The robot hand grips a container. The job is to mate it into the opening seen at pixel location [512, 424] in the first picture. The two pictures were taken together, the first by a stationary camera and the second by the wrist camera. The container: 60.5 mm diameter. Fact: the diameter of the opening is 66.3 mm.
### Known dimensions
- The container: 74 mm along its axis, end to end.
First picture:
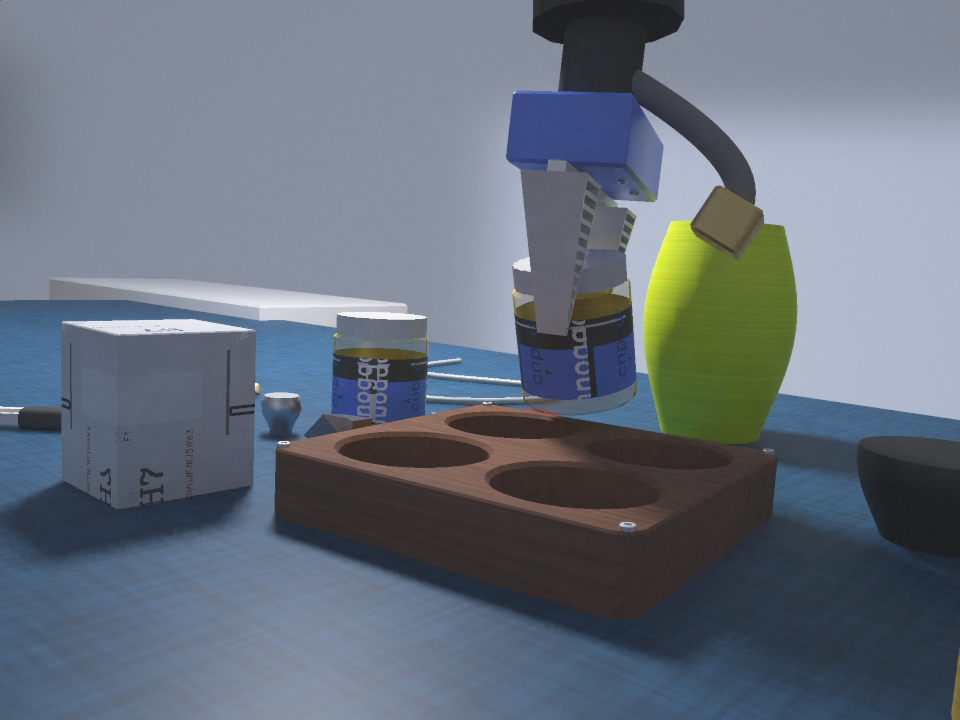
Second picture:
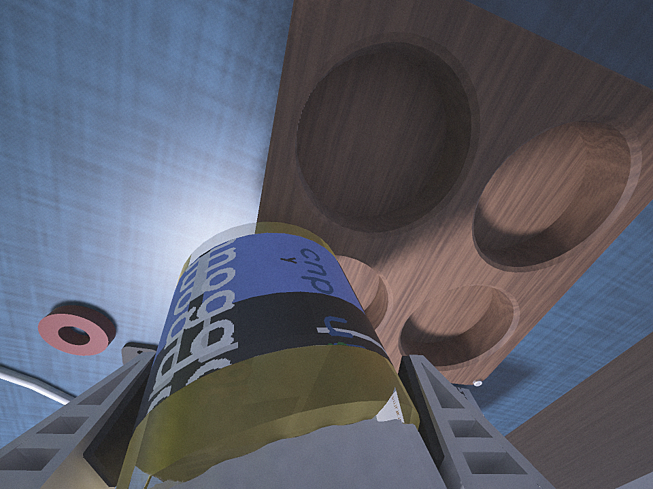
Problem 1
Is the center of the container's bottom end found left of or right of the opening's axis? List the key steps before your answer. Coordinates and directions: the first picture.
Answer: Leading end at (579, 396), opening at (512, 424)
Gap along the axis ≈ 13.8 mm
Pushed straight in, it lands at (578, 422)
Its miss has a component of 65.5 px right
Scale that way ≈ 1.91 px/mm
Offset = 65.5 / 1.91 = 34.3 mm
Final answer: right
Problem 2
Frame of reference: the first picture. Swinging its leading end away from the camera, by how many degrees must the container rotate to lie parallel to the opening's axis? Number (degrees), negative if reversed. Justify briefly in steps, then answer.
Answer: If it were straight, the container would be seen about 81° from end-on
It's seen about 71° from end-on
Its tail end leans 81 - 71 = 10° closer to the camera, so its leading end points farther from the camera
Final answer: -10
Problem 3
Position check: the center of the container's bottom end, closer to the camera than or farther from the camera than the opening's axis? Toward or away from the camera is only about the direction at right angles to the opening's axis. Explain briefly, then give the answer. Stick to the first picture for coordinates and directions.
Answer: The first picture: leading end at (579, 396), opening at (512, 424)
The second picture: leading end at (265, 285), opening at (325, 311)
Let g be the gap along the axis, d the offset away from the first picture's camera, and s the offset to the right in the first picture
s ≈ 34.3 mm
In the first picture it looks 16.7 mm out along the axis: 0.98 g + 0.19 d - 0.01 s = 16.7
In the second picture it looks -22.9 mm across the axis (right is positive): -0.99 d - 0.16 s = -22.9
Solving: g = 14.0 mm, d = 17.6 mm
Final answer: farther
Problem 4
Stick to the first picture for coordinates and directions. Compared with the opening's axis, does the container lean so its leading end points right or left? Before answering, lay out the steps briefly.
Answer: Leading end at (579, 396)
30 mm back along its center line: (575, 342)
If it were straight, that would be at (583, 340)
The difference has a component of 8.4 px left
At about 1.92 px/mm, that's 8.4 / 1.92 = 4.4 mm
Its tail end leans asin(4.4 / 30) = 8° that way, so its leading end points right
Final answer: right
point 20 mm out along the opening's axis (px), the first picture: (514, 385)
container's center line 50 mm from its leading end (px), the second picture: (283, 427)
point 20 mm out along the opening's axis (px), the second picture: (329, 344)
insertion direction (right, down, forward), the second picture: [-0.08, -0.48, 0.87]
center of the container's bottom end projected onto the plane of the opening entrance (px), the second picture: (270, 266)
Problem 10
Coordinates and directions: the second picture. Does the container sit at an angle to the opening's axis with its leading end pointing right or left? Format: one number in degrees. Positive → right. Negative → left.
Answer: -12
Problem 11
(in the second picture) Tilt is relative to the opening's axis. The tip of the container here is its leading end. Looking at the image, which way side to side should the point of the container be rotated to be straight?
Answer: Right
